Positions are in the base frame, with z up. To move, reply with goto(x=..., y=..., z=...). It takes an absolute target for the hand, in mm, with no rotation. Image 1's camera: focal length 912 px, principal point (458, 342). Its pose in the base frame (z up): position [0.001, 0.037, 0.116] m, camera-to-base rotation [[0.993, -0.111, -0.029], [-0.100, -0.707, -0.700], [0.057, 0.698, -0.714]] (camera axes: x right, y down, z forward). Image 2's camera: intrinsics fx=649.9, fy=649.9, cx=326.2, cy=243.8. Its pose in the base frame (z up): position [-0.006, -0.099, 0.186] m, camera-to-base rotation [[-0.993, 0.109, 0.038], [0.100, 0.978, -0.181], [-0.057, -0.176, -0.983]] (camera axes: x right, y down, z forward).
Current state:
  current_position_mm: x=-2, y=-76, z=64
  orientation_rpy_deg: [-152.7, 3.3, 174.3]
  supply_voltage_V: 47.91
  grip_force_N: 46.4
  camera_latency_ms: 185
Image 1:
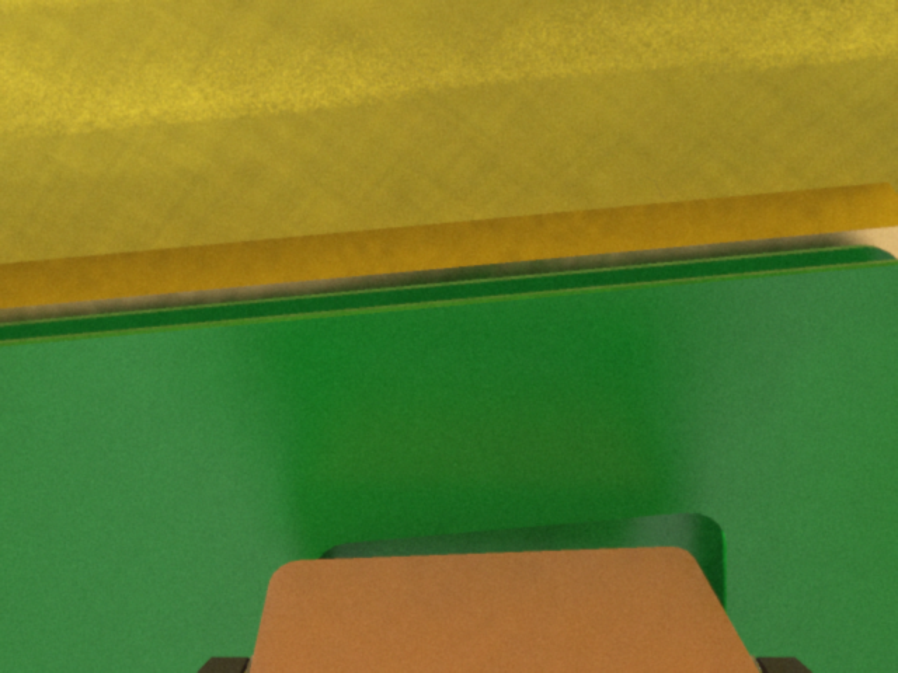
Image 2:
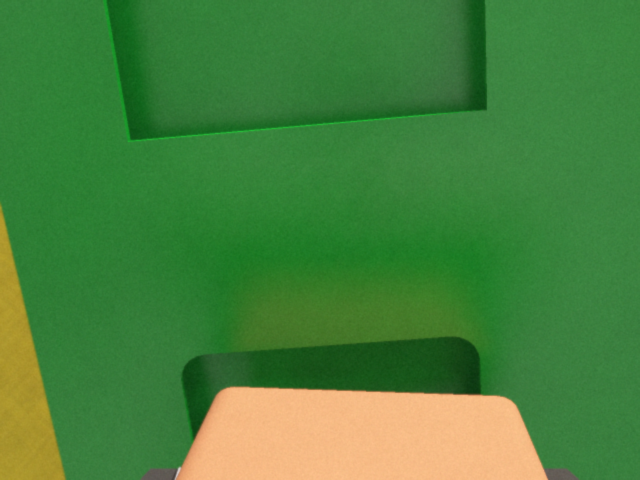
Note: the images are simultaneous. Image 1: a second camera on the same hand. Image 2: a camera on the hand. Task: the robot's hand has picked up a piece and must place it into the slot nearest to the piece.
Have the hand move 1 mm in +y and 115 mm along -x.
goto(x=-117, y=-75, z=64)
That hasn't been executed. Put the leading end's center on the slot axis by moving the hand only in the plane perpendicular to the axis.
goto(x=4, y=-80, z=66)
